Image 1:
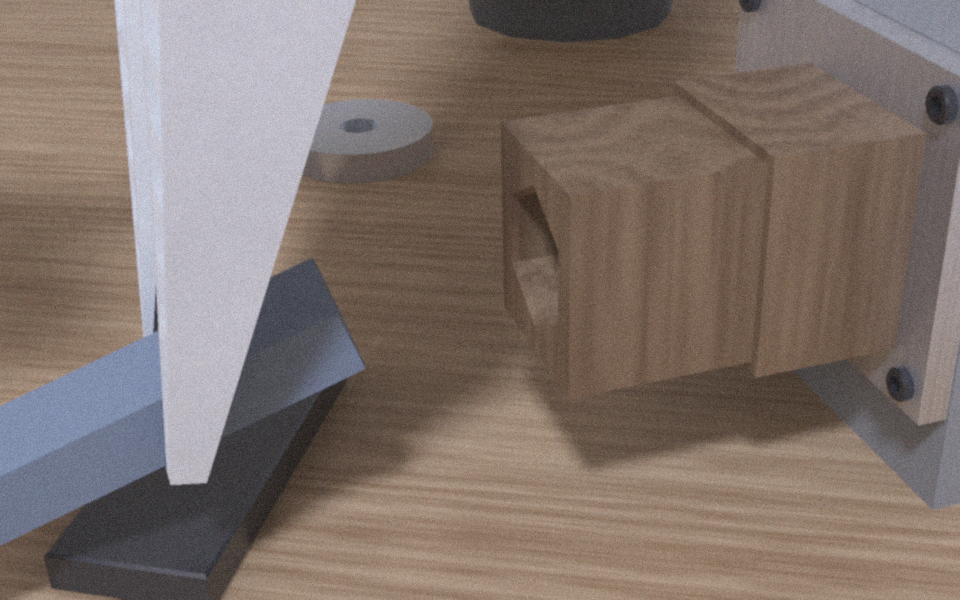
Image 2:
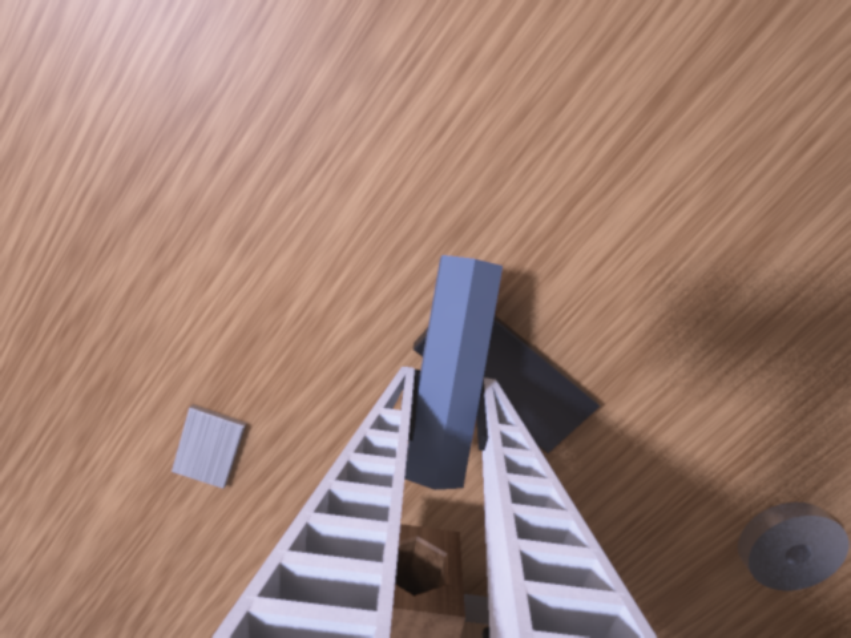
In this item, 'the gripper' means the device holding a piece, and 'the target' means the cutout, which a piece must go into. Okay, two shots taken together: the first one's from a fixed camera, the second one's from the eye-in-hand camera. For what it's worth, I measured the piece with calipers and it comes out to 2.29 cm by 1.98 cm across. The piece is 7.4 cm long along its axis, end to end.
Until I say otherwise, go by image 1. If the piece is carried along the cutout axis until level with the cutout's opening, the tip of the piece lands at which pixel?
(533, 278)

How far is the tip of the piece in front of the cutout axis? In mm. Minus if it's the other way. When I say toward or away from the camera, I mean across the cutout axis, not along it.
-2.5

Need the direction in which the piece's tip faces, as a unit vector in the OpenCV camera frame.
[0.90, -0.43, 0.07]

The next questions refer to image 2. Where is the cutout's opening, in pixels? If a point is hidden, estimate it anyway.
(415, 564)

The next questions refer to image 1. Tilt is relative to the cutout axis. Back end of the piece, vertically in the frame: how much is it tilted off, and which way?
16°, down

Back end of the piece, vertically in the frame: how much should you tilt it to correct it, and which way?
16°, up

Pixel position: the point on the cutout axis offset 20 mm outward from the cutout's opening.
(420, 276)

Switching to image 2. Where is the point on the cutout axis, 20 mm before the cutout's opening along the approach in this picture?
(424, 519)

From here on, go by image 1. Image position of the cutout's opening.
(533, 257)

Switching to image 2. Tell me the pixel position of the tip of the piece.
(432, 477)

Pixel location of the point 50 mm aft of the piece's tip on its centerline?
(458, 331)

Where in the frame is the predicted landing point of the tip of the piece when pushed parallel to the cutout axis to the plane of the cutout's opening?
(417, 554)

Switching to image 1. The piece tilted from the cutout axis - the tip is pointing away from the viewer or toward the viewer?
Toward

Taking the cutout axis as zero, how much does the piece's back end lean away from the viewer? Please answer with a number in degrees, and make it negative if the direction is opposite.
10

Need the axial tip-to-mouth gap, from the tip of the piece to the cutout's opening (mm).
34.0 mm

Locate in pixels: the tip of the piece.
(339, 312)

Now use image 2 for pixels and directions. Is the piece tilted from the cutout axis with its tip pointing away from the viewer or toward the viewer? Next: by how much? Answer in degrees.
Toward, 19°

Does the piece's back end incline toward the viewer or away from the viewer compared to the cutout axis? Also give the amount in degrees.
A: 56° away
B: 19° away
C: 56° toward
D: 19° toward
B
